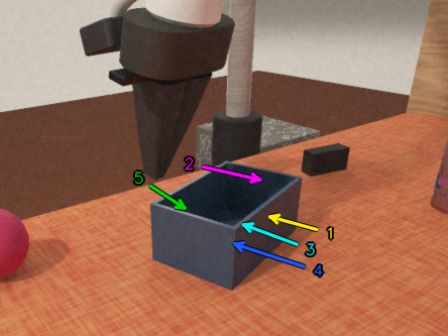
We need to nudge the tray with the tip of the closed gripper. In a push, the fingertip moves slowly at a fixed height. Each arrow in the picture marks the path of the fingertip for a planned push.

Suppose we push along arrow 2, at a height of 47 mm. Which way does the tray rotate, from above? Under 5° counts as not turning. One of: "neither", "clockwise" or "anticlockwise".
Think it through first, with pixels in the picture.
The push goes from (203, 166) to (259, 179).
In the picture, it goes mostly right.
The center of mass is at (228, 223). Projected to the push's height, it's at (229, 201).
The push's line passes above the center of mass.
Pushing right, above the center of mass, turns it clockwise.
Answer: clockwise
